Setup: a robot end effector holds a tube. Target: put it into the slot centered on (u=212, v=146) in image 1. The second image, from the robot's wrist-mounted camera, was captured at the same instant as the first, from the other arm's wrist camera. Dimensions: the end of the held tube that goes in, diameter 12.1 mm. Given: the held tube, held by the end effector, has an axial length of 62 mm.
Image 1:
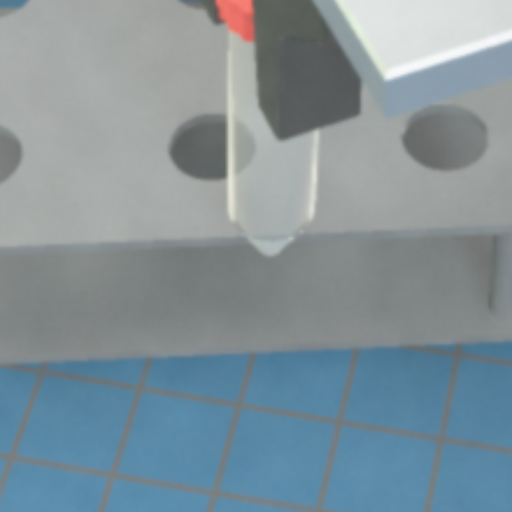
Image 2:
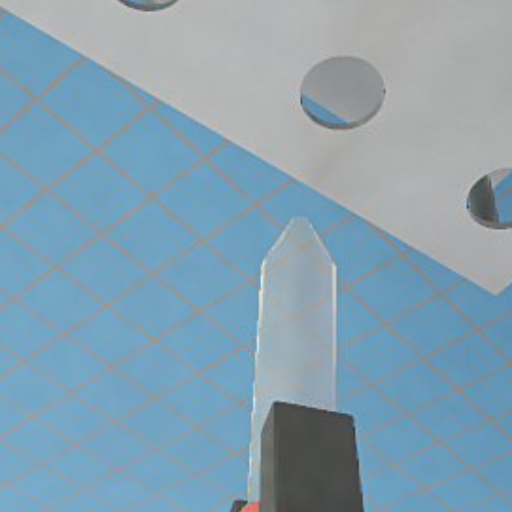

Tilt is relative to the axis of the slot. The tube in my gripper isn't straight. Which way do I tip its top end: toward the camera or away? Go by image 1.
Away from the camera.
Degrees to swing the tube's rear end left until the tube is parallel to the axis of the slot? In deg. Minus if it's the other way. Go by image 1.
2
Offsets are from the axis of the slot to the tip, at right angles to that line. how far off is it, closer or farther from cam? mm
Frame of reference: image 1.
closer, 22.5 mm
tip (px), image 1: (269, 247)
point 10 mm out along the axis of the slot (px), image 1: (209, 102)
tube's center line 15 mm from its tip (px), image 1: (271, 188)
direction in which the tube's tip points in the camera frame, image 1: [-0.05, 0.63, 0.77]
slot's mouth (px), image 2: (342, 94)
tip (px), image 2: (299, 222)
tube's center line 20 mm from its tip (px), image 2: (297, 313)
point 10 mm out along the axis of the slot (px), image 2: (344, 131)
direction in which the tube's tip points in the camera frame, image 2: [0.05, -0.78, 0.63]
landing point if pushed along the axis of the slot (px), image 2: (299, 209)
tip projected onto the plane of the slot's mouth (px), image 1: (270, 262)
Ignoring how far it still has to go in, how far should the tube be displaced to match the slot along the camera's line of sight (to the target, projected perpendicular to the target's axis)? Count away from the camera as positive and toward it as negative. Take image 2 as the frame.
-22.5 mm
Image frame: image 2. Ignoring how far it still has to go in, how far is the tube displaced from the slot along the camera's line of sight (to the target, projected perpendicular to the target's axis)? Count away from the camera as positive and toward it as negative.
+22.5 mm
